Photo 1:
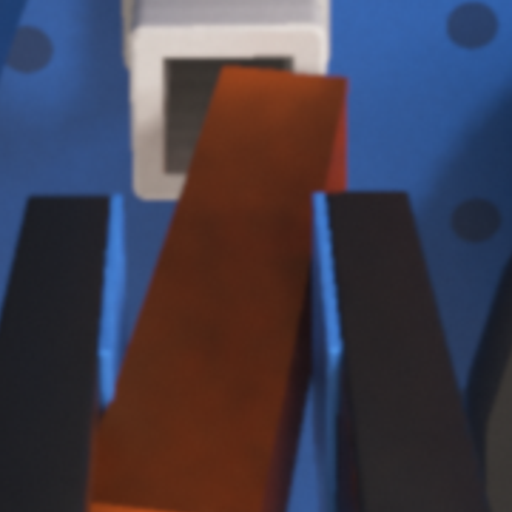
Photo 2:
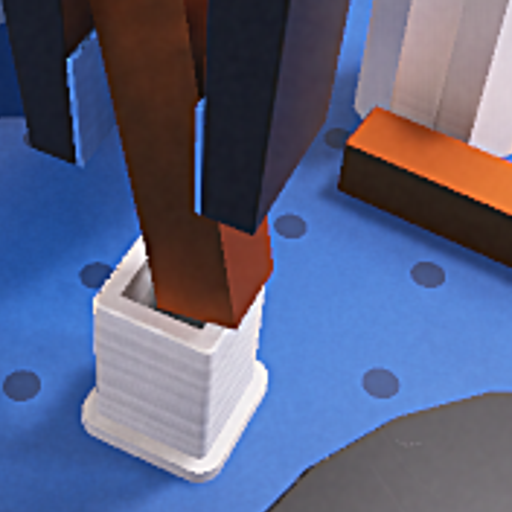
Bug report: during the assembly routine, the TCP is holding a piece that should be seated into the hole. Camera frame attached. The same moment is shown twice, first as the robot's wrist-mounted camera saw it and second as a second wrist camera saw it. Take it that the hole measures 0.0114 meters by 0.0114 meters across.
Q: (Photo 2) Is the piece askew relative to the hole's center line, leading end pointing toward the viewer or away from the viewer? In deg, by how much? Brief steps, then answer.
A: If it were straight, the piece would be seen about 40° from end-on
It's seen about 44° from end-on
Its rear end leans 44 - 40 = 4° away from the viewer, so its leading end points toward the viewer
So: toward, 4°
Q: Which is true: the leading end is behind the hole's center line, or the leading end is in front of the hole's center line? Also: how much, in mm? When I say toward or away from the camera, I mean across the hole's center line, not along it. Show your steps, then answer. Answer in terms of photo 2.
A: Photo 2: leading end at (216, 291), hole at (181, 281)
Photo 1: leading end at (285, 123), hole at (228, 115)
Let g be the gap along the axis, d the offset away from photo 2's camera, and s the offset to the right in photo 2
s ≈ 4.4 mm
In photo 2 it looks -1.0 mm out along the axis: 0.65 g + 0.76 d - 0.02 s = -1.0
In photo 1 it looks 0.8 mm out along the axis: 0.51 g - 0.79 d - 0.34 s = 0.8
Solving: g = 1.1 mm, d = -2.2 mm
So: in front, 2.2 mm
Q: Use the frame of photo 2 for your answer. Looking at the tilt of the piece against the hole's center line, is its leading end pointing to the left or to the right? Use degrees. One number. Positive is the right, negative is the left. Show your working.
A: Leading end at (216, 291)
30 mm back along its center line: (183, 96)
If it were straight, that would be at (231, 107)
The difference has a component of 49.2 px to the left
At about 9.51 px/mm, that's 49.2 / 9.51 = 5.2 mm
Its rear end leans asin(5.2 / 30) = 10° that way, so its leading end points to the right
So: 10
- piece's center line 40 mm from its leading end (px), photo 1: (197, 467)
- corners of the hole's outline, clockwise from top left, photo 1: (161, 57), (293, 55), (294, 172), (164, 174)
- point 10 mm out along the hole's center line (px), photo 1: (229, 181)
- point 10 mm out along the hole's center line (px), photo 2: (184, 227)
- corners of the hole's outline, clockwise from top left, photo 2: (162, 236), (242, 268), (201, 330), (119, 295)
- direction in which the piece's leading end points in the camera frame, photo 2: [0.14, 0.71, 0.69]
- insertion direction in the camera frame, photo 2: [-0.03, 0.67, 0.74]
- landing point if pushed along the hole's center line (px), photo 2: (216, 297)
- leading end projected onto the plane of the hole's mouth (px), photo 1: (285, 116)
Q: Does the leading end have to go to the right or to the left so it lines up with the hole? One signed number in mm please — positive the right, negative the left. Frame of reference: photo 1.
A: -4.9
